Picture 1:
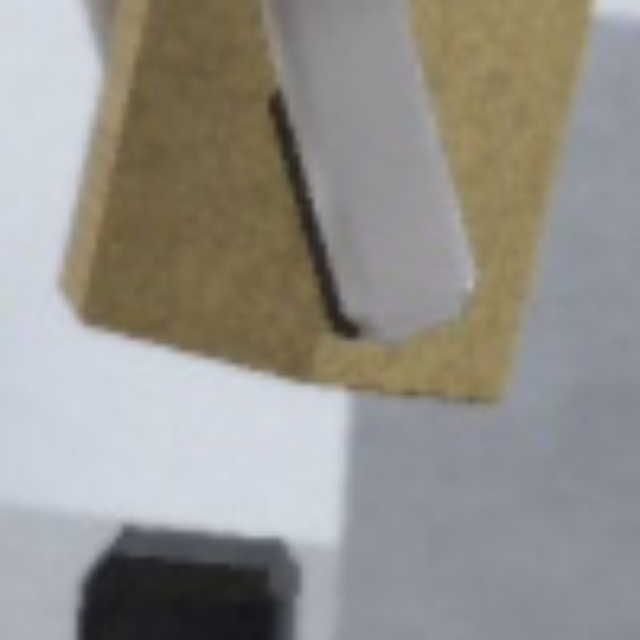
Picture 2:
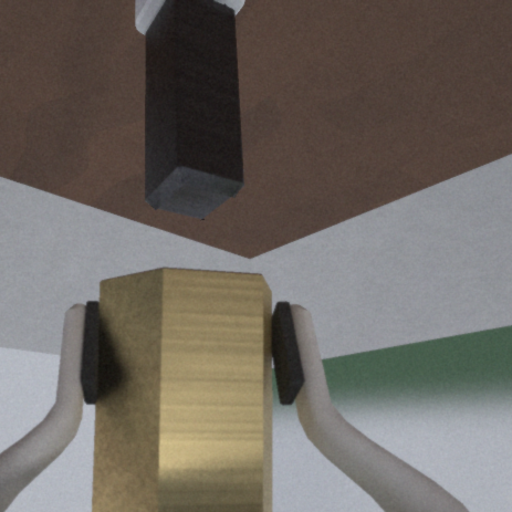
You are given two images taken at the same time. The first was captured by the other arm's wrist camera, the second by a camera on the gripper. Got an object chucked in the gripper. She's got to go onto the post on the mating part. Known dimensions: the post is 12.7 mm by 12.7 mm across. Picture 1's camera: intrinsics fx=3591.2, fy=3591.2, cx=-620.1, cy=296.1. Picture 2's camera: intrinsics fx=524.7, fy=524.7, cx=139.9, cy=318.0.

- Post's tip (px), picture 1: (193, 546)
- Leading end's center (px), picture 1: (269, 346)
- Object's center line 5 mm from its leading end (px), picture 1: (286, 269)
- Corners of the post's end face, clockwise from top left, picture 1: (122, 522), (285, 537), (267, 570), (98, 555)
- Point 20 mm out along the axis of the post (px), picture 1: (210, 238)
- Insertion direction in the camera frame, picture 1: [-0.02, 0.99, 0.15]
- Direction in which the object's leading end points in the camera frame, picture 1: [-0.18, 0.97, 0.16]
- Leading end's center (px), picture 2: (188, 285)
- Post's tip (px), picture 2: (193, 203)
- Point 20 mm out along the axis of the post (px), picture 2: (196, 317)
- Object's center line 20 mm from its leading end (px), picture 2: (186, 405)
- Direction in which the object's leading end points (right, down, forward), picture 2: [0.03, -0.99, 0.12]
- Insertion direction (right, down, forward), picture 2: [0.00, -0.96, 0.27]
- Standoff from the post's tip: 13.2 mm
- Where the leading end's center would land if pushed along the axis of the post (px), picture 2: (187, 214)
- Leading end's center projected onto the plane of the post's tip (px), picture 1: (257, 548)
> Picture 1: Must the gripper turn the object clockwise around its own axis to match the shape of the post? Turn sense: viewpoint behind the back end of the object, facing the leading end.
Yes
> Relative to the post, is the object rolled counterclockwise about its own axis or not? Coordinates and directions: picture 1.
Yes
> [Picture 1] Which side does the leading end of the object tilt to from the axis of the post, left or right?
Left
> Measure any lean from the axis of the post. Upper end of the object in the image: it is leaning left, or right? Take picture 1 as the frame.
right
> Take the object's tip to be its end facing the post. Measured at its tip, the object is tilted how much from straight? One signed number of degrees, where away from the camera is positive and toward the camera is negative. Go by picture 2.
-8.8°
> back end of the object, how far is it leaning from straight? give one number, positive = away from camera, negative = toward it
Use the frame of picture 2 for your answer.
+8.8°
